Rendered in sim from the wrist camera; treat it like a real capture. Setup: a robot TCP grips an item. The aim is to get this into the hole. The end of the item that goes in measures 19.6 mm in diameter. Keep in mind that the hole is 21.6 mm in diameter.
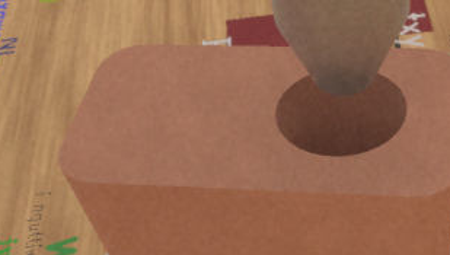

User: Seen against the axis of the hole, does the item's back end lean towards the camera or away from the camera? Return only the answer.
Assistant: towards
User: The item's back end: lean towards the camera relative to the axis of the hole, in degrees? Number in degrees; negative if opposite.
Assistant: 5
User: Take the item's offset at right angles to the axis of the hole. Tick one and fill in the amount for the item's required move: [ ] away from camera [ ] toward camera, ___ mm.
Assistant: Toward camera, 3.2 mm
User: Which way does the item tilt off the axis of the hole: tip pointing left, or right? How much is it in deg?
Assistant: 0 deg
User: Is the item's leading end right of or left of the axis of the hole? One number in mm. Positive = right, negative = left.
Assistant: 0.9
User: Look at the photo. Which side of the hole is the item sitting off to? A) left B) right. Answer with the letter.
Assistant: B
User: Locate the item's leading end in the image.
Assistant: [344, 73]
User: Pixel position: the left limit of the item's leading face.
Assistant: [314, 75]
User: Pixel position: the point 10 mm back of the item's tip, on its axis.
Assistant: [341, 18]
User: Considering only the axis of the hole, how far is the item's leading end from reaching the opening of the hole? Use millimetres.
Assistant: 4.4 mm
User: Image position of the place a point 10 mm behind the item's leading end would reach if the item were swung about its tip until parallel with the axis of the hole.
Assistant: [341, 14]
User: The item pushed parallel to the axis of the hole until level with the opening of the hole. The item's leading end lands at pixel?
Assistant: [345, 96]
